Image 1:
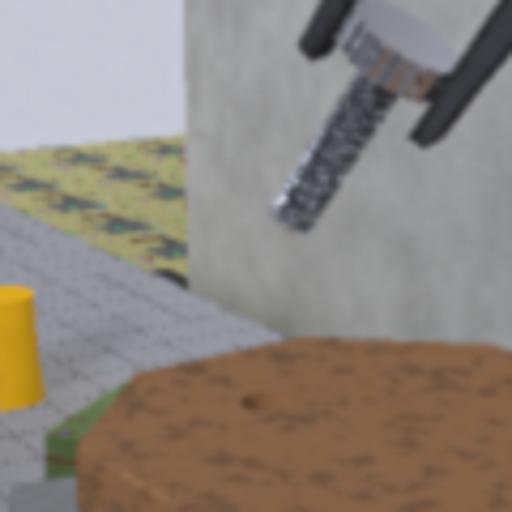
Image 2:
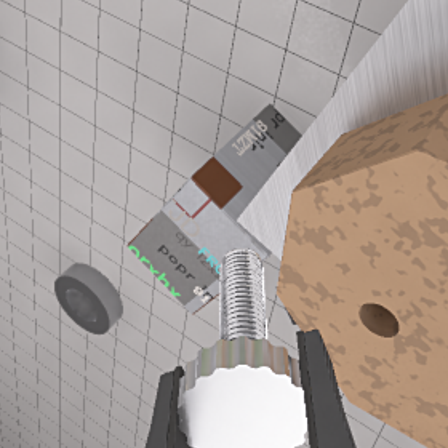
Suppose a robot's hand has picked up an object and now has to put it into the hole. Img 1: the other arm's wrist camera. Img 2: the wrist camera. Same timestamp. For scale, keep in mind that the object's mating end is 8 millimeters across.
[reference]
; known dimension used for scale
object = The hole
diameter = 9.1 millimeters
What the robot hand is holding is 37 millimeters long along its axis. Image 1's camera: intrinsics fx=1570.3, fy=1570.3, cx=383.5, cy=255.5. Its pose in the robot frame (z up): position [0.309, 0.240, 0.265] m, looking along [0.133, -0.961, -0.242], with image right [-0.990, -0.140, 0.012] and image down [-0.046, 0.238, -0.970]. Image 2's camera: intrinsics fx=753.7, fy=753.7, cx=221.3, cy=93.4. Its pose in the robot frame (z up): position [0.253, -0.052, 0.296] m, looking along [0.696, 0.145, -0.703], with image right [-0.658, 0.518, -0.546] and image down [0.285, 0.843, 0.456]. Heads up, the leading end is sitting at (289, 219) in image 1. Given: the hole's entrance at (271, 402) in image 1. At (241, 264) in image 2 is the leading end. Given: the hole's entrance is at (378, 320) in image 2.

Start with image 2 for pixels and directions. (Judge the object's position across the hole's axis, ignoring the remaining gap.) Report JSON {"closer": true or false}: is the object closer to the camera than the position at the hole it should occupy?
{"closer": true}
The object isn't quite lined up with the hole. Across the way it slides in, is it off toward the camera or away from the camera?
toward
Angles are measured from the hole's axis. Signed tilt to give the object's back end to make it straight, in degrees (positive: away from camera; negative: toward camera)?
+23°
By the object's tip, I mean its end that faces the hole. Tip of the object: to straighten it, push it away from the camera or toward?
Toward
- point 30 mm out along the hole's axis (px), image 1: (270, 201)
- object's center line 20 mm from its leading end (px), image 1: (351, 123)
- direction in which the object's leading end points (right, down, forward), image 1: [-0.51, 0.74, 0.44]
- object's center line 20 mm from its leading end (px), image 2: (243, 336)
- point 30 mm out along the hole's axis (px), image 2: (312, 430)
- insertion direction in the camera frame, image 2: [0.55, -0.46, 0.70]
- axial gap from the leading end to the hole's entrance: 20 mm
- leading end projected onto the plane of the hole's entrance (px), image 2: (293, 203)
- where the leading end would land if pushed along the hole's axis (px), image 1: (290, 340)
